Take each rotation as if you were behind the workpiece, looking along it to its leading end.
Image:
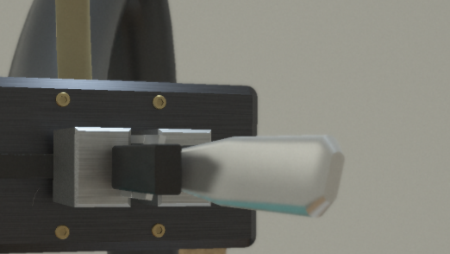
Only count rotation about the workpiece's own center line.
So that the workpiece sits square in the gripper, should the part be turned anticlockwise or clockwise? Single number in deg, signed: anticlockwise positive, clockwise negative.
-13
